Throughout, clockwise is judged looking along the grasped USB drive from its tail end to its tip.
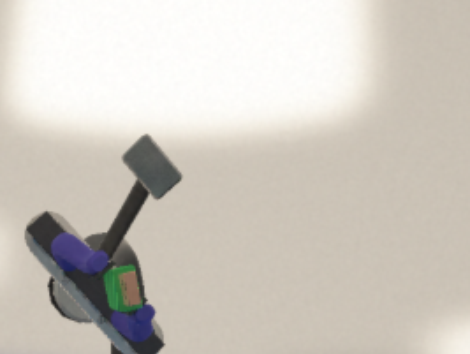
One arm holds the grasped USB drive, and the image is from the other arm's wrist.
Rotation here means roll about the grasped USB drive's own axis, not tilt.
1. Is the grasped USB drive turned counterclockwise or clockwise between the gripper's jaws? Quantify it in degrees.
counterclockwise, 30°
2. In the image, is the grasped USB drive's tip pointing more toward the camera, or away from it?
toward
